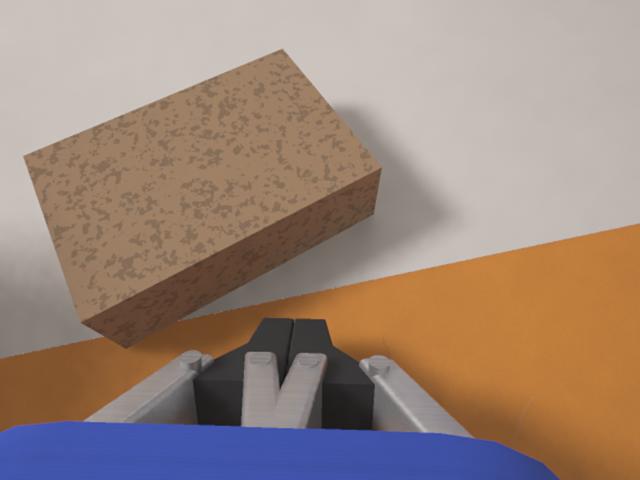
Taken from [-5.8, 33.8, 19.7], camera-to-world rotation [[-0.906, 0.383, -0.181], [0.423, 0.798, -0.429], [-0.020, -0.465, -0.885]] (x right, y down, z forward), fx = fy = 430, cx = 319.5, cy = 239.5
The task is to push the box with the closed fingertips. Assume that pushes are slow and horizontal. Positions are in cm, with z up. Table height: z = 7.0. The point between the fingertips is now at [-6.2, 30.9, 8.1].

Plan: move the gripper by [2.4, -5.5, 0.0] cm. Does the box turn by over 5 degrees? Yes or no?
Yes

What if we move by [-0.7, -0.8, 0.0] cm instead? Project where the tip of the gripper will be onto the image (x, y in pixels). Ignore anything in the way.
[305, 308]

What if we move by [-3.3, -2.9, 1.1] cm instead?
[358, 197]
